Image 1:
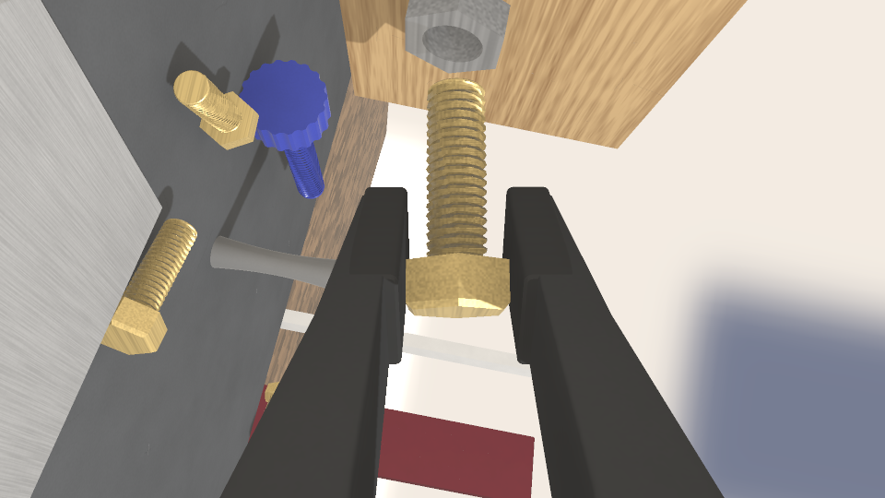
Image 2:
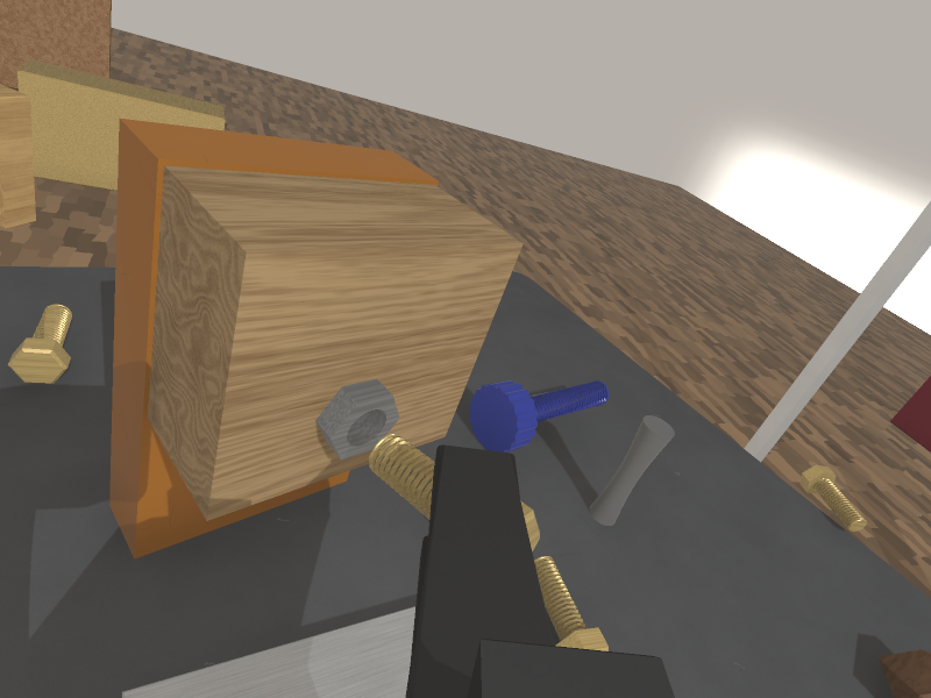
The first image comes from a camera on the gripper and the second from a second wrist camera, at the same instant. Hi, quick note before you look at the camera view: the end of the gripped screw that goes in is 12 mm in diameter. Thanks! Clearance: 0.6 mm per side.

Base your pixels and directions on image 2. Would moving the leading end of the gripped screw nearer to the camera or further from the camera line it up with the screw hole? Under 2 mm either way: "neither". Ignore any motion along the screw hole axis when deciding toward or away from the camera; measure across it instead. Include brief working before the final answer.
Image 2: tip at x=385, y=452, screw hole at x=367, y=428
Image 1: tip at x=455, y=91, screw hole at x=452, y=44
Let g be the gap along the axis, d the offset away from image 2's camera, and s the offset to the right in image 2
s ≈ -0.5 mm
In image 2 it looks 8.1 mm out along the axis: 0.84 g + 0.54 d = 8.1
In image 1 it looks 2.6 mm across the axis (right is positive): -0.73 d + 0.68 s = 2.6
Solving: g = 12.2 mm, d = -4.0 mm
Answer: further
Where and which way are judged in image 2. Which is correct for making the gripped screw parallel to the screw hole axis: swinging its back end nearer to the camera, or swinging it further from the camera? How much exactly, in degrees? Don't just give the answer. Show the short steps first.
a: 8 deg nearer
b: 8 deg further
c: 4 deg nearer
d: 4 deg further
Tip at x=385, y=452
10 mm back along its center line: x=410, y=472
If it were straight, that would be at x=408, y=478
The difference has a component of 2.4 px nearer to the camera
At about 1.77 px/mm, that's 2.4 / 1.77 = 1.4 mm
Its back end leans asin(1.4 / 10) = 8° that way, so its tip points further from the camera
Answer: b
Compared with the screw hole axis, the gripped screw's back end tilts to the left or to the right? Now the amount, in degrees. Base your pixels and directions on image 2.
7 deg right
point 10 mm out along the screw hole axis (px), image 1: x=443, y=86
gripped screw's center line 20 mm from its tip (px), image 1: x=456, y=185
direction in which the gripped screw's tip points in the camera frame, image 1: [0.00, -0.97, 0.22]
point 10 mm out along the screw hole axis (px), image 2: x=387, y=451
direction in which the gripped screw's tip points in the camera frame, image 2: [-0.70, -0.40, 0.59]
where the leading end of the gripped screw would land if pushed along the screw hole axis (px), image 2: x=360, y=423
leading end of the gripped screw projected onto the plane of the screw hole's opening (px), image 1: x=466, y=39
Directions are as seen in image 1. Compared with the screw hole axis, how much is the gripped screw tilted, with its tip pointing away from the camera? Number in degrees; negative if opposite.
0
